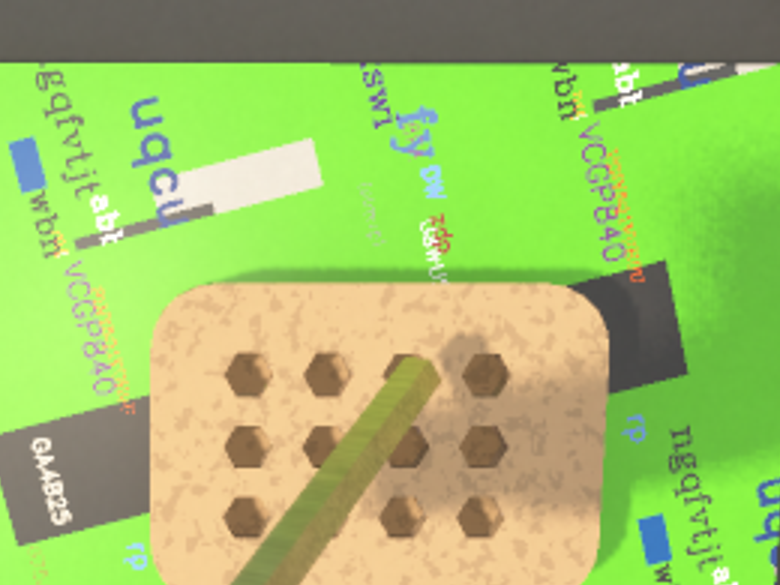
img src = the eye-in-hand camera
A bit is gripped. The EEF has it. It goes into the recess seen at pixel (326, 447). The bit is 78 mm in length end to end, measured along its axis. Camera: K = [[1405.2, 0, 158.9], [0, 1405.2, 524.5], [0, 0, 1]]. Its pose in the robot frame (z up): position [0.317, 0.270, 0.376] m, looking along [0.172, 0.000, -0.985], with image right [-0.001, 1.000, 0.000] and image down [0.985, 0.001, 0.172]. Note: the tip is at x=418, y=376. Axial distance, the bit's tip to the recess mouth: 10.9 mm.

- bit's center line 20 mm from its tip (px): x=359, y=456
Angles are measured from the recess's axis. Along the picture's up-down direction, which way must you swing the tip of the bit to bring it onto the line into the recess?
Downward
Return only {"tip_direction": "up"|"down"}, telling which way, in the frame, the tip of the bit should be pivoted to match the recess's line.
{"tip_direction": "down"}
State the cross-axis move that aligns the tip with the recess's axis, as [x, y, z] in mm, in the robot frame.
[9.3, -8.9, 0.0]
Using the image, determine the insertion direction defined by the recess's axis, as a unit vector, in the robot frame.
[0.00, 0.00, -1.00]
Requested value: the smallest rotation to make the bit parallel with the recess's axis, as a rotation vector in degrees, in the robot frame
[-27, -21, 0]
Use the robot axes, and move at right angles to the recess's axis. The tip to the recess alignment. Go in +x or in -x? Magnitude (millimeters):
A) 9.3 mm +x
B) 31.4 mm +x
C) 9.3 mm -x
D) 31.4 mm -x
A
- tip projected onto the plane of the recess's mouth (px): x=402, y=370
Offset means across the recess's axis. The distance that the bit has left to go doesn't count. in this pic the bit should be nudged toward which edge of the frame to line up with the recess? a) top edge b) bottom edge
b
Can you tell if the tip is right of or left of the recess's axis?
right
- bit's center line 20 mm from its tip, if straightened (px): x=455, y=390
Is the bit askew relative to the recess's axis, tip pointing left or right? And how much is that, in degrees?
26° right
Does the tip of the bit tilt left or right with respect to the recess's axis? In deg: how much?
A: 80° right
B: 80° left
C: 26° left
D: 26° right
D
